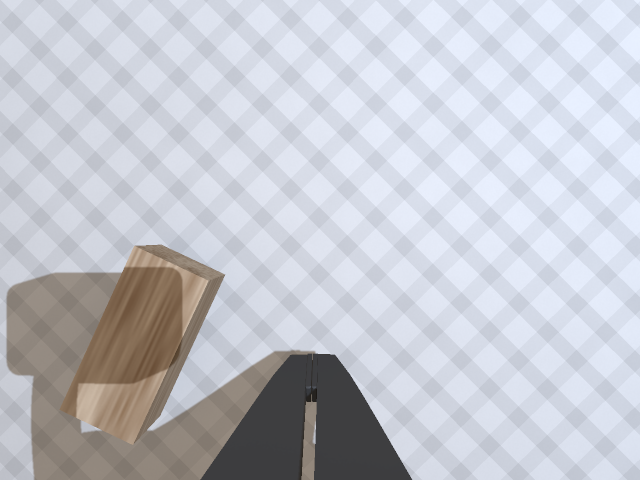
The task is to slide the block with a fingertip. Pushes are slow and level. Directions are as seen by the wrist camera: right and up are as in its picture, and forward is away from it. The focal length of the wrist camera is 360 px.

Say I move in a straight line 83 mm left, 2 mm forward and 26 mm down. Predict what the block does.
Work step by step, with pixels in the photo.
The push goes from (313, 360) to (108, 421).
In the photo, it goes mostly left.
The center of mass is at (148, 337). Projected to the push's height, it's at (142, 340).
The push's line passes below the center of mass.
Pushing left, below the center of mass, turns it clockwise.
Answer: It slides, and turns clockwise by about 25° (seen from above).
